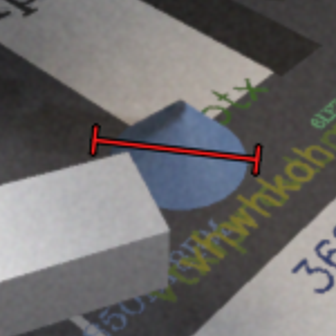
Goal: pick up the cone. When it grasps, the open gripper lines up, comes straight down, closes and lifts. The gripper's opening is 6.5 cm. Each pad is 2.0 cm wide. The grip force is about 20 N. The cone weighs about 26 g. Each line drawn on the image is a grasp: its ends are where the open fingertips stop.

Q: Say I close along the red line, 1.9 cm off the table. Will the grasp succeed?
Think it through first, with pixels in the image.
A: Open fingertips: (94, 140) and (257, 159)
Way in: clear.
The fingers overlap it by 0.9 cm from their tips.
They meet a corner or a slope.
That's too steep for friction to hold.
Answer: No.
